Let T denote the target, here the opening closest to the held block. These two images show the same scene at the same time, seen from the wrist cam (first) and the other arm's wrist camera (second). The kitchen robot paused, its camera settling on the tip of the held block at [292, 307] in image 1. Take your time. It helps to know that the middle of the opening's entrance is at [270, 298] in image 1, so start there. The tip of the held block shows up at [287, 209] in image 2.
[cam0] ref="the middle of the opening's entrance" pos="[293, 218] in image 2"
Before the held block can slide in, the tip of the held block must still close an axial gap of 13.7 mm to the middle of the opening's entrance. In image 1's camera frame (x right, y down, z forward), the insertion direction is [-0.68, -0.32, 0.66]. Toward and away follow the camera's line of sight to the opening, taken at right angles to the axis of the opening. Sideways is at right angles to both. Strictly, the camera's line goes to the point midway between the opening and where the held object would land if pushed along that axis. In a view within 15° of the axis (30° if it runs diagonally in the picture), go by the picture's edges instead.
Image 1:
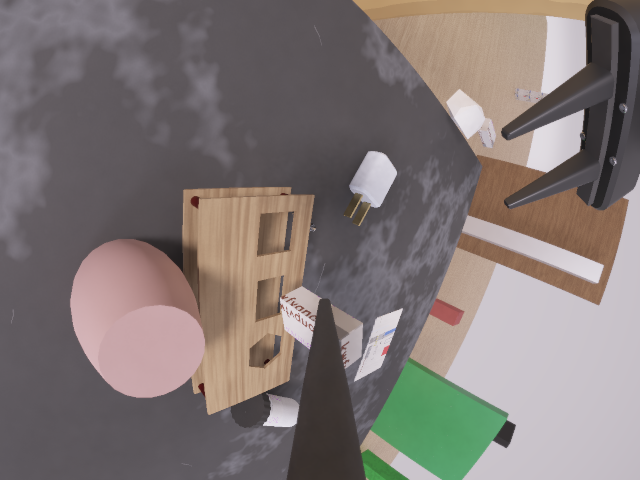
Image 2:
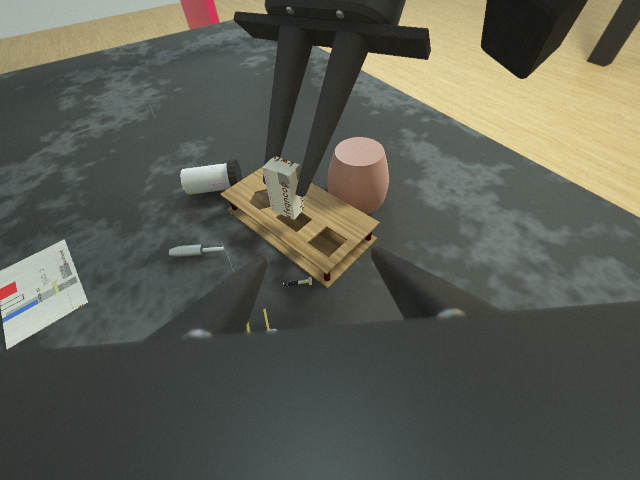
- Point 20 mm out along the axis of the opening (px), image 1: [293, 316]
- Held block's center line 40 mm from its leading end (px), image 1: [348, 346]
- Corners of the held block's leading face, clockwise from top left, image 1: [280, 297], [300, 286], [303, 317], [284, 328]
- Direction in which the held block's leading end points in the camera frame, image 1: [-0.67, -0.29, 0.68]
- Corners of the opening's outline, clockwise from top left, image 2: [275, 217], [291, 205], [312, 219], [296, 232]
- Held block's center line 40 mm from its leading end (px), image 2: [281, 168]
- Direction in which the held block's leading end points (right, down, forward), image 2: [0.02, 0.62, 0.78]
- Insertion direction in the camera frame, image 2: [0.06, 0.63, 0.78]
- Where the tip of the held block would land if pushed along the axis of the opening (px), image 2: [290, 221]
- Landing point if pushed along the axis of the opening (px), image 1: [277, 296]
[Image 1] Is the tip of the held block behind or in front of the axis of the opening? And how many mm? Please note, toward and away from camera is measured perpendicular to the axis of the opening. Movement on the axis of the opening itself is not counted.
Behind, 3 mm
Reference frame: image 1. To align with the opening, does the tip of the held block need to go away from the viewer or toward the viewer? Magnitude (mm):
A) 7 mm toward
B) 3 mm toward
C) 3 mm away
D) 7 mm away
B
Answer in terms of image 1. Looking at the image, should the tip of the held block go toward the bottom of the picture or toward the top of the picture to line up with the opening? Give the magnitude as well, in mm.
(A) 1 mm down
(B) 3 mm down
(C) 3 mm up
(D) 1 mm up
B
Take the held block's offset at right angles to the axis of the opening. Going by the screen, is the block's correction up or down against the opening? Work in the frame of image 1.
The correction is down on the screen.
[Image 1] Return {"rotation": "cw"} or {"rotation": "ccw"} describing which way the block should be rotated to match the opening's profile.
{"rotation": "cw"}
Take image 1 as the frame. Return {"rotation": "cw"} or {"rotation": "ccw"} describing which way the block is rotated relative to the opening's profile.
{"rotation": "ccw"}
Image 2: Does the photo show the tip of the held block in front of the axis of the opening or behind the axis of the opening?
In front
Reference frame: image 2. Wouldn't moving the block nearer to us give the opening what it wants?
No
